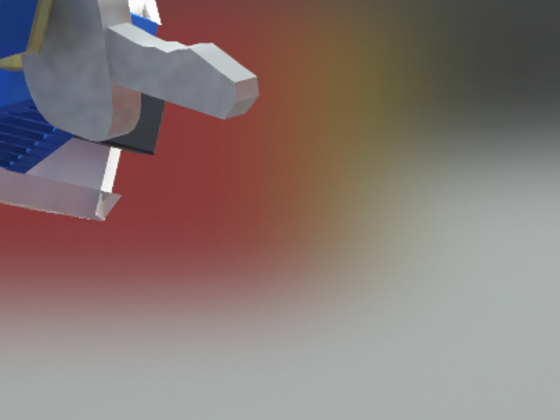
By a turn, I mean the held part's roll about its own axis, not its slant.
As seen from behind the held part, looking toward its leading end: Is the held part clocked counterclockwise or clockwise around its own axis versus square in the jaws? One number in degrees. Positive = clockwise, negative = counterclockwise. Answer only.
+27
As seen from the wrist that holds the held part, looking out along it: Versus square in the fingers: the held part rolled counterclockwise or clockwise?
Clockwise
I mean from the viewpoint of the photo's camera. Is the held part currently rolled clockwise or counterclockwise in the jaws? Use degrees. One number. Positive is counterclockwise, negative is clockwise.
+27
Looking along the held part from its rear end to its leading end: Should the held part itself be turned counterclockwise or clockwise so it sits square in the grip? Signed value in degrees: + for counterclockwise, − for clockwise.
+27
